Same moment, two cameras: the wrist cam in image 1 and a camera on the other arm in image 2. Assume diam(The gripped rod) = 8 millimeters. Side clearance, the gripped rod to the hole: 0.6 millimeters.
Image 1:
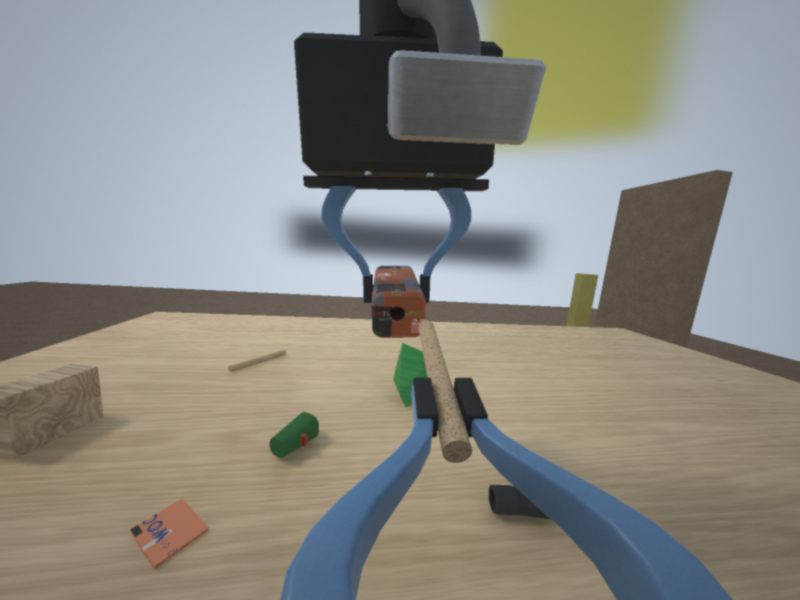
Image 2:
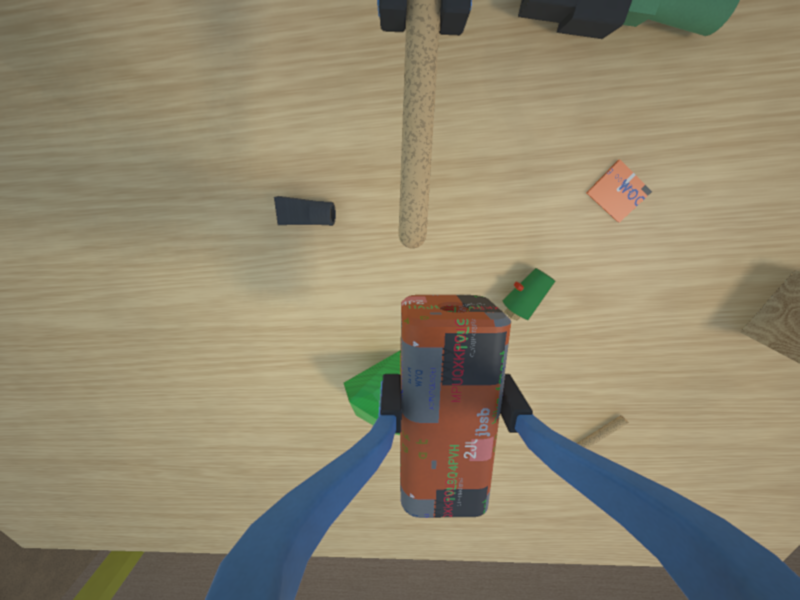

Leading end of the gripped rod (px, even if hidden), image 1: x=425, y=324
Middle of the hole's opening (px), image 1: x=397, y=314
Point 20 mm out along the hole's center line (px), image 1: x=399, y=329
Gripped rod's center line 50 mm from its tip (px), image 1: x=440, y=384
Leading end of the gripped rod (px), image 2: x=411, y=248
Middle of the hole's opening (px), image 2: x=454, y=306
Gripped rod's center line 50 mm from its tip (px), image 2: x=422, y=39
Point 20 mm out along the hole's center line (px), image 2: x=458, y=242
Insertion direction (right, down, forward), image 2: [-0.01, 0.96, 0.28]
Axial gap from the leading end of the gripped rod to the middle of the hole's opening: 18.3 mm
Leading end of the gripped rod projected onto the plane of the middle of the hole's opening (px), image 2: x=410, y=308
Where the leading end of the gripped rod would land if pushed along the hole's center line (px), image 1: x=421, y=311
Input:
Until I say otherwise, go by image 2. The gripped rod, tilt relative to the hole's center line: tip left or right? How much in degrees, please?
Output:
Left, 2°
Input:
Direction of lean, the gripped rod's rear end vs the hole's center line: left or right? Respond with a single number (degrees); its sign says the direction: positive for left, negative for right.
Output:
-2
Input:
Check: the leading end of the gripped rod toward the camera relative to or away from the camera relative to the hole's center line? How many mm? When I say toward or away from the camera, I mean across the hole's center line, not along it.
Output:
Toward, 3.6 mm
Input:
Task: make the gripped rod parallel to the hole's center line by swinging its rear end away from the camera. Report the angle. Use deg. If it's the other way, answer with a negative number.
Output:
-1
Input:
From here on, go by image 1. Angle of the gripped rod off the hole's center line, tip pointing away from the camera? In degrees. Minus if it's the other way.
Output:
0
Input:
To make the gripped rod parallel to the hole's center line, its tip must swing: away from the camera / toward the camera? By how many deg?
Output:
0°
